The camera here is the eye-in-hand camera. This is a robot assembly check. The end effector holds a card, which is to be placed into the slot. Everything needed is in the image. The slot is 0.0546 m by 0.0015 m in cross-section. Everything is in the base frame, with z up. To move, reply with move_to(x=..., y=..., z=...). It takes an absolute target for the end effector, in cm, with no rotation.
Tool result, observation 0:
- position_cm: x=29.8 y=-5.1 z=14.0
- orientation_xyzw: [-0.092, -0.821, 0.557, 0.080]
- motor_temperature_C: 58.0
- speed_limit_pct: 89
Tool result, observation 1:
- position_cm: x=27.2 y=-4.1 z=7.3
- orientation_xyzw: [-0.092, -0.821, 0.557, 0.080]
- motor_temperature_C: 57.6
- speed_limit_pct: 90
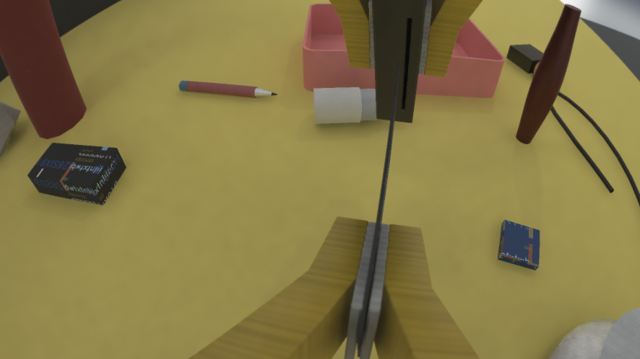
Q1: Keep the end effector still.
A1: move_to(x=27.2, y=-4.1, z=7.3)
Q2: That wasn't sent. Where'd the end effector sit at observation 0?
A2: x=29.8 y=-5.1 z=14.0
